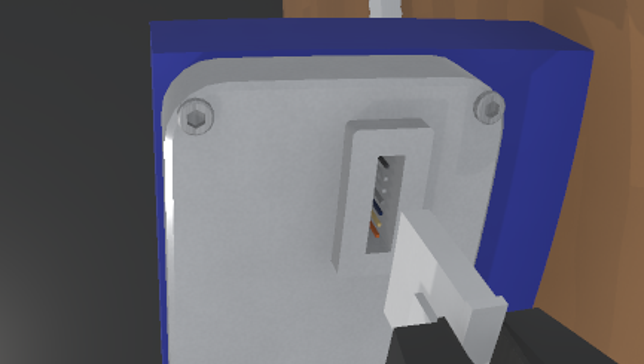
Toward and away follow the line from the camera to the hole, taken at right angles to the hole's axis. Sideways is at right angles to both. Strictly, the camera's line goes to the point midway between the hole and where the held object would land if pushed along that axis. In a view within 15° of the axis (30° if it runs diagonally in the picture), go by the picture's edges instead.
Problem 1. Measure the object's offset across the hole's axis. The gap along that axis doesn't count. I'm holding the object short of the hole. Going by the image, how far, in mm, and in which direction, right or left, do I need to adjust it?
2.4 mm, right
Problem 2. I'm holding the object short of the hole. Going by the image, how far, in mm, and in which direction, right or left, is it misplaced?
2.4 mm, left
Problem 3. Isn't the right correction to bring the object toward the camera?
Yes
